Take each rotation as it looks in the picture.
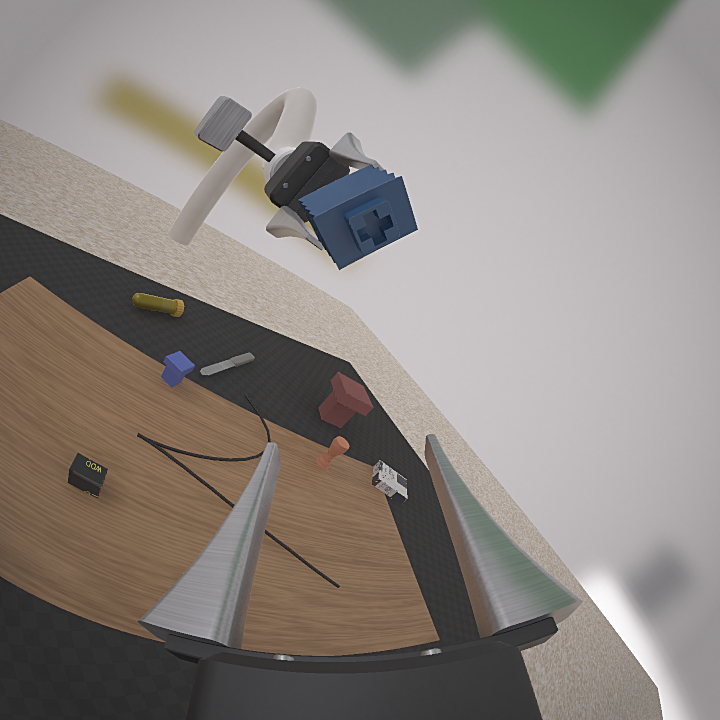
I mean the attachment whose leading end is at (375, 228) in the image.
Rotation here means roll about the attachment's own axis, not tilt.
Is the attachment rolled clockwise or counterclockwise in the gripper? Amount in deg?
23° clockwise
